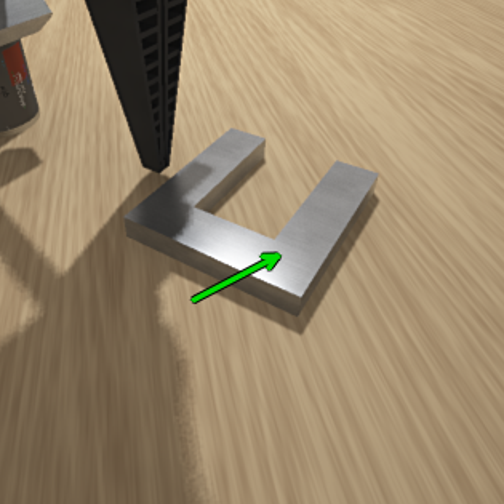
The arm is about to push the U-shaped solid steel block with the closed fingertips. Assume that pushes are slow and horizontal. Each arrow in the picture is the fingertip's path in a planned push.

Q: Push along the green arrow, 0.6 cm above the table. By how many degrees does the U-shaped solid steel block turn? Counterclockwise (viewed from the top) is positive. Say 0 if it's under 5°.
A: 16
